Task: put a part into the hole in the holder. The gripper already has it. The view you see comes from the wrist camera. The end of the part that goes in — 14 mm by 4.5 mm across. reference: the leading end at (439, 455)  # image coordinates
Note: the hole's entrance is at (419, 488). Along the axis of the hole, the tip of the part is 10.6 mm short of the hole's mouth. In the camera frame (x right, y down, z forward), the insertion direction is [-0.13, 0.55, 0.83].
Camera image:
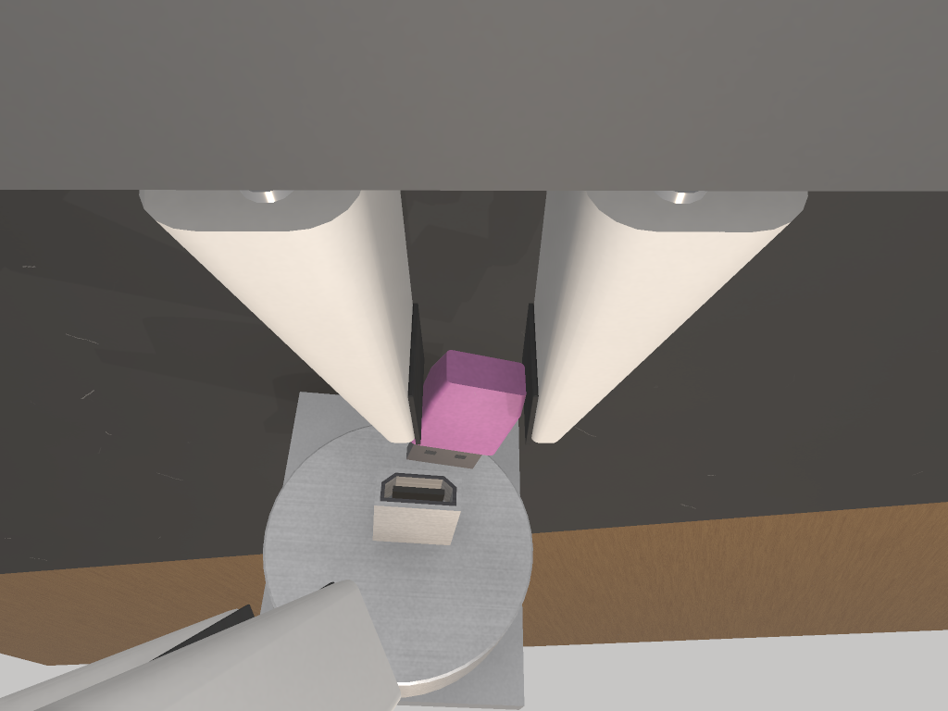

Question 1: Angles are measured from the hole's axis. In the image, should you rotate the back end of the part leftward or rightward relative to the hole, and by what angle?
Leftward, 10°
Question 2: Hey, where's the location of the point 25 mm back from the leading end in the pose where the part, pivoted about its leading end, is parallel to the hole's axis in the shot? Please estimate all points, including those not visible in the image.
(452, 393)
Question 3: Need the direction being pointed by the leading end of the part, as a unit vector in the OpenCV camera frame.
[-0.31, 0.58, 0.75]
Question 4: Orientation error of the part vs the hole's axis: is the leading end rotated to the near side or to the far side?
near side
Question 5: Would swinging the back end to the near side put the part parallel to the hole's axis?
yes
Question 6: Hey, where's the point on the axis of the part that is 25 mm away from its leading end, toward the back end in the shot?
(478, 387)
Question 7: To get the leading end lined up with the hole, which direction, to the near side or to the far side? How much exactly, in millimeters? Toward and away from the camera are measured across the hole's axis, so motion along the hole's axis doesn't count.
near side, 4 mm
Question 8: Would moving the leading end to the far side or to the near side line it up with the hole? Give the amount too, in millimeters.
near side, 4 mm
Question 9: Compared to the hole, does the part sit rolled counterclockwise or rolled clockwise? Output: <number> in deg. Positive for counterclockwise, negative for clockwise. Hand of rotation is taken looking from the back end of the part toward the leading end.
1
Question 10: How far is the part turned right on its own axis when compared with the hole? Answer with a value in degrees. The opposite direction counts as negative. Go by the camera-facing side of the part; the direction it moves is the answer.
1
